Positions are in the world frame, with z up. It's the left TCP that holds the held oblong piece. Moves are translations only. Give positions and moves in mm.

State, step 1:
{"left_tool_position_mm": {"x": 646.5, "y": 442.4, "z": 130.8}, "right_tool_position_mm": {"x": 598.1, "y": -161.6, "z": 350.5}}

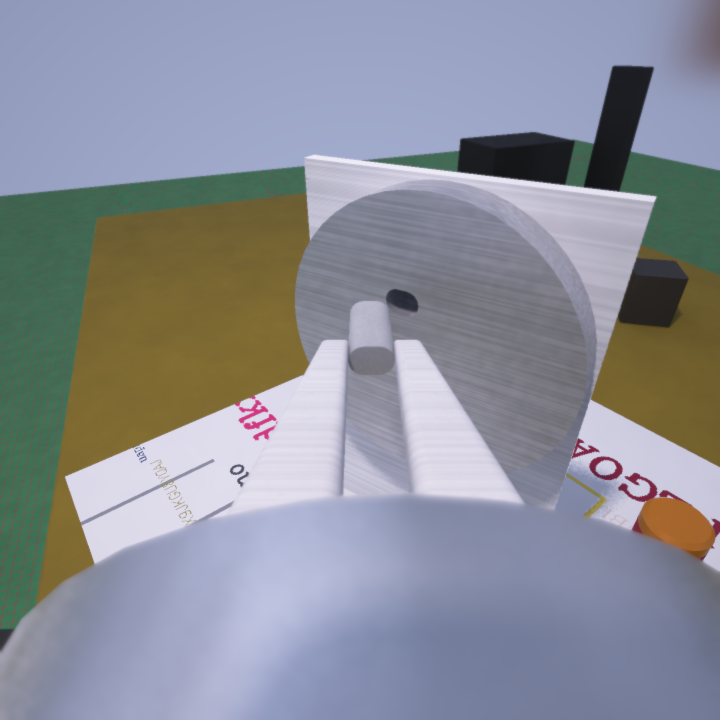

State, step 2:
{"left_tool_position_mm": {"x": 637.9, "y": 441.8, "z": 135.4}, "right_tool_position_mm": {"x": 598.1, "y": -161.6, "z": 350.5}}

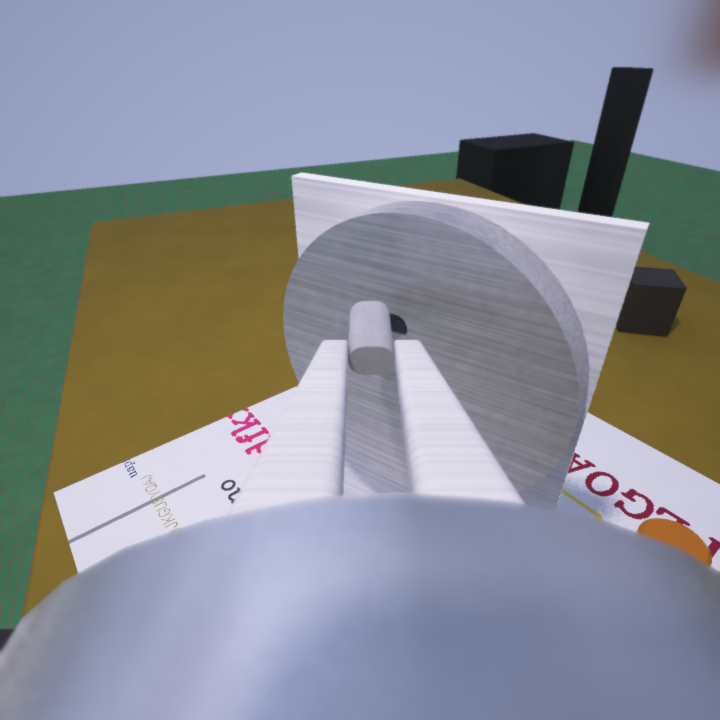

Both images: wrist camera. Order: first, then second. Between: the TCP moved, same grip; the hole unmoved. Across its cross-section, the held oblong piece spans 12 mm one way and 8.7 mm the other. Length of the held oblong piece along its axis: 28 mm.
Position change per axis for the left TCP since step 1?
{"x": -8.6, "y": -0.6, "z": 4.6}

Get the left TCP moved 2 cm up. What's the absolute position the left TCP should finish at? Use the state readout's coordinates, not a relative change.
{"x": 637.9, "y": 441.8, "z": 155.4}
